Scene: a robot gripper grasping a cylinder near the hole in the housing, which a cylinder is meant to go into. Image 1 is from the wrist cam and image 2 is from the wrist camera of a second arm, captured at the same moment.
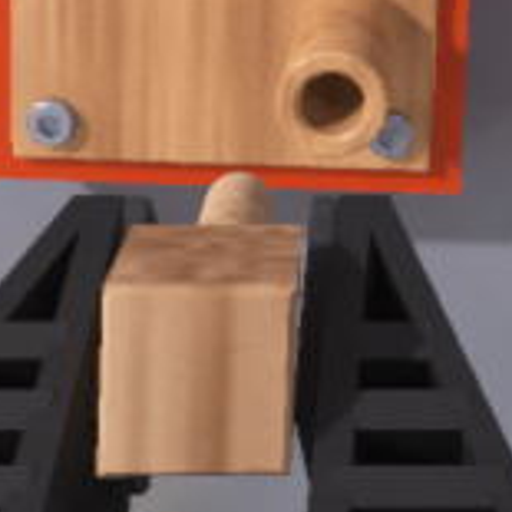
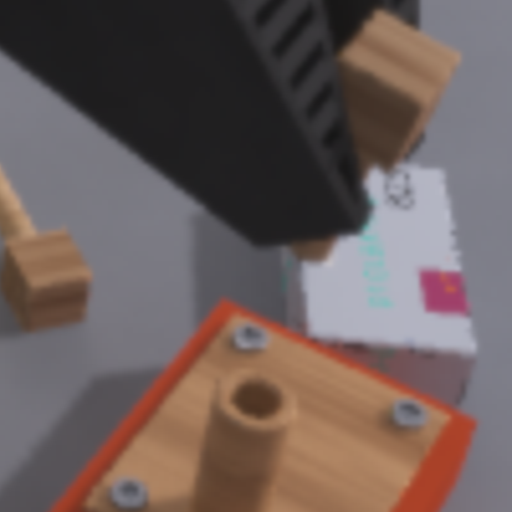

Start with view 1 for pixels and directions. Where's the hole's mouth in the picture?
(331, 106)
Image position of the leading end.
(239, 205)
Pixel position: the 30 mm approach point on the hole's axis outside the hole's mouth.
(304, 233)
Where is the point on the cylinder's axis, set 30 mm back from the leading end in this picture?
(210, 328)
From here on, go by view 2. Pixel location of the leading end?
(309, 246)
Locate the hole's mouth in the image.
(255, 397)
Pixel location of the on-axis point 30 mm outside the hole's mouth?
(290, 249)
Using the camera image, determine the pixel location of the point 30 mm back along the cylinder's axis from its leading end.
(377, 105)
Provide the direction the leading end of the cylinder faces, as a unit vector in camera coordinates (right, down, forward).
[-0.14, 0.68, 0.72]
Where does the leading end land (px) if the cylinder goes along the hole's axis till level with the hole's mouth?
(277, 374)
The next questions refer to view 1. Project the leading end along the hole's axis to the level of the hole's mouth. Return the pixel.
(273, 98)
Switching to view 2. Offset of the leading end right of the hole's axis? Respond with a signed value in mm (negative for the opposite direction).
2.4
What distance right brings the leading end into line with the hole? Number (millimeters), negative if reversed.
-2.4
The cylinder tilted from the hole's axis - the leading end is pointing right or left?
left
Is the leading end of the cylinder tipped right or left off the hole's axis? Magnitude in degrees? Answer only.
left, 8 deg
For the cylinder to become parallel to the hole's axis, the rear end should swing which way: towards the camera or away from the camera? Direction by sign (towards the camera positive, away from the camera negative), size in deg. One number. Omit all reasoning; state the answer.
-6
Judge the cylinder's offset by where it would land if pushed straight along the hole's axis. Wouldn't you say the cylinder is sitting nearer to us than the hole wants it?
No
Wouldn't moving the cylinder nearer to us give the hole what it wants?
Yes
